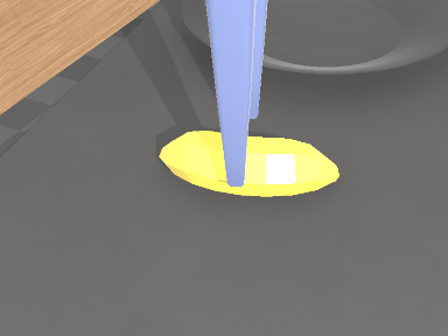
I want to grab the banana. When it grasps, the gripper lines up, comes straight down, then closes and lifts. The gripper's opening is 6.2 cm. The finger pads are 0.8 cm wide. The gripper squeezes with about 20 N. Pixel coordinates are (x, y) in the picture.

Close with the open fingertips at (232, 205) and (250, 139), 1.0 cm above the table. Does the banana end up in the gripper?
Yes
